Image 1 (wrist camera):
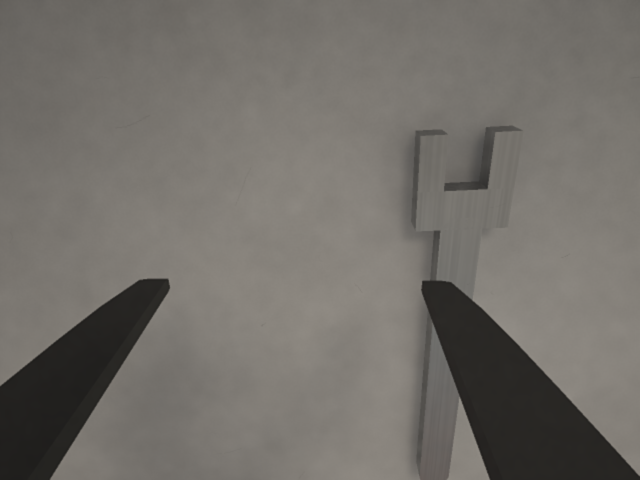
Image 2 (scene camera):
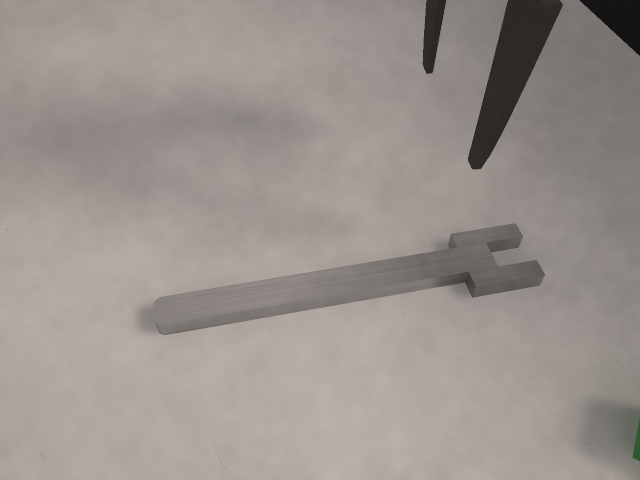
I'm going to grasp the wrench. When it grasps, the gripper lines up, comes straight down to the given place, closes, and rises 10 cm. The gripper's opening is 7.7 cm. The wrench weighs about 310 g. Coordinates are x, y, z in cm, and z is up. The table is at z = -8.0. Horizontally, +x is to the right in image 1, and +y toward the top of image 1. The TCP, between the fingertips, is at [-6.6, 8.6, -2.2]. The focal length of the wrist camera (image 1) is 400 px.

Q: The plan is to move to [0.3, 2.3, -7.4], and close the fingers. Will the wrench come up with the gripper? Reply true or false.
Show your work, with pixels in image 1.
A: Open fingertips: [368, 336] and [527, 338]
Their height above the table: 0.6 cm
Way in: clear.
The fingers overlap it by 0.4 cm from their tips.
Width at the pads: 1.6 cm
Once gripped, the pads press on it head-on.
Weight: about 310 g
Center of mass: [447, 325], 0.7 cm horizontally from the middle of where it's gripped
The pads can hold that.
Answer: true

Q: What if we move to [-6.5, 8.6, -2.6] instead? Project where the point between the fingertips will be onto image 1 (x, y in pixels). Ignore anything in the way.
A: [297, 277]

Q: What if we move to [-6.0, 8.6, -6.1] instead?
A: [317, 230]
